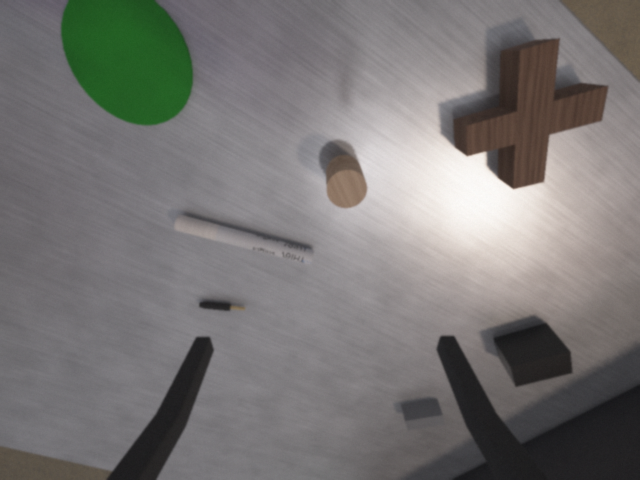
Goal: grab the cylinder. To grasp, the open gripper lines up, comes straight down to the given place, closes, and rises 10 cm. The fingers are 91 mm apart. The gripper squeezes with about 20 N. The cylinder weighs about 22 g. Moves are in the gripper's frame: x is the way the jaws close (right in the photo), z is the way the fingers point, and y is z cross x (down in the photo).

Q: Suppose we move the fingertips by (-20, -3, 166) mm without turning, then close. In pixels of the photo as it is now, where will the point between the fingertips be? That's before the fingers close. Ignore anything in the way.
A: (300, 184)

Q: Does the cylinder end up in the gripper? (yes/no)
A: no
